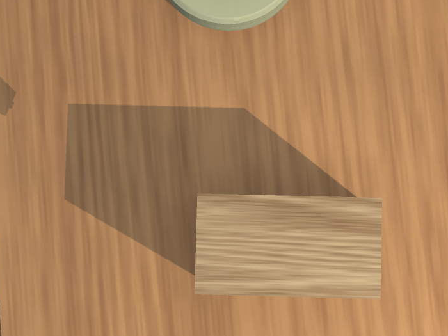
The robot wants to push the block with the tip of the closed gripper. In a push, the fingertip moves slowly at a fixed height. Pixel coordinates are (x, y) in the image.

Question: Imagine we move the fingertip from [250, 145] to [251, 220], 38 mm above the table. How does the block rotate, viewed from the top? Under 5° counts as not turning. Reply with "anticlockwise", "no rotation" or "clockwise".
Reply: anticlockwise
